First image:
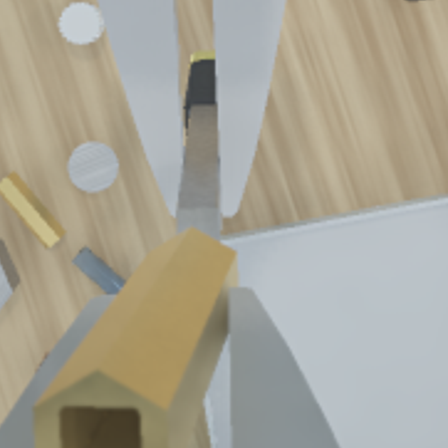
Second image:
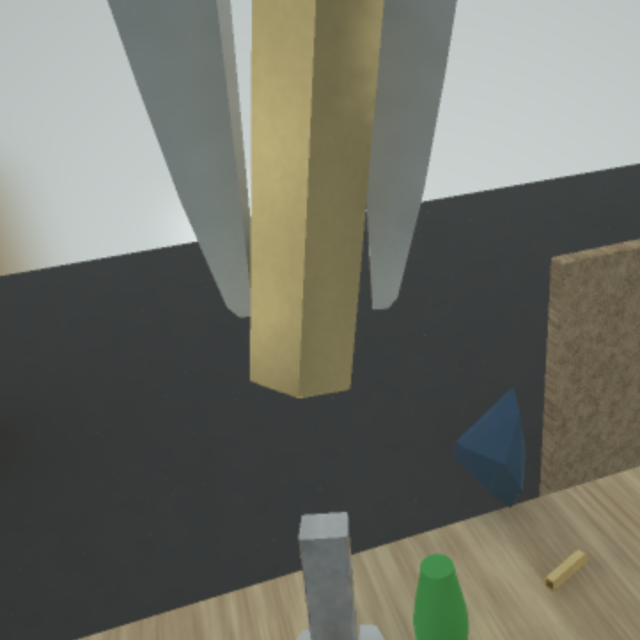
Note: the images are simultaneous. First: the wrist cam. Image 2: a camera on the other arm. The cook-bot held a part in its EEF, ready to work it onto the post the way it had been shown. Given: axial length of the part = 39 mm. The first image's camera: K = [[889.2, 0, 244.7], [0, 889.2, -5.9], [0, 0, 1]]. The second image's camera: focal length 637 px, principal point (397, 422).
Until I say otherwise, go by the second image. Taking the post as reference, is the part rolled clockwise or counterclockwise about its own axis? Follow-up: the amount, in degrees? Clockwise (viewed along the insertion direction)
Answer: 0°
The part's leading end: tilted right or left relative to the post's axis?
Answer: Left
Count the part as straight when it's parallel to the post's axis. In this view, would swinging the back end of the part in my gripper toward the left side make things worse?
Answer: No
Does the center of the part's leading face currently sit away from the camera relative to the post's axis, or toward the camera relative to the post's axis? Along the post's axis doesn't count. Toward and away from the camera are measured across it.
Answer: Toward
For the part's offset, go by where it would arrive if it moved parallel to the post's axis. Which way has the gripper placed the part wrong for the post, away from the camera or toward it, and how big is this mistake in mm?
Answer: Toward the camera, 3 mm.
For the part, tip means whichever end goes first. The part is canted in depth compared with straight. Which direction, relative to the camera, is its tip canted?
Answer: Away from the camera
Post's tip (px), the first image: (198, 228)
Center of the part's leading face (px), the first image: (194, 276)
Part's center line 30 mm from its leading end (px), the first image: (131, 392)
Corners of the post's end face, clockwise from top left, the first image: (175, 209), (218, 207), (220, 247), (178, 250)
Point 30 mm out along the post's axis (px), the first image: (191, 334)
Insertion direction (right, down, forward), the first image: [-0.02, -0.15, 0.99]
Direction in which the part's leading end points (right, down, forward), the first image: [0.13, -0.03, 0.99]
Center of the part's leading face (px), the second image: (302, 374)
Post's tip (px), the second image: (323, 525)
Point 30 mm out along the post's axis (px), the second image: (301, 303)
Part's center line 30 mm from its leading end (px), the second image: (316, 84)
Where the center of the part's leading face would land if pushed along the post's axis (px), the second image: (320, 539)
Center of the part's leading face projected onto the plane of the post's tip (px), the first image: (199, 207)
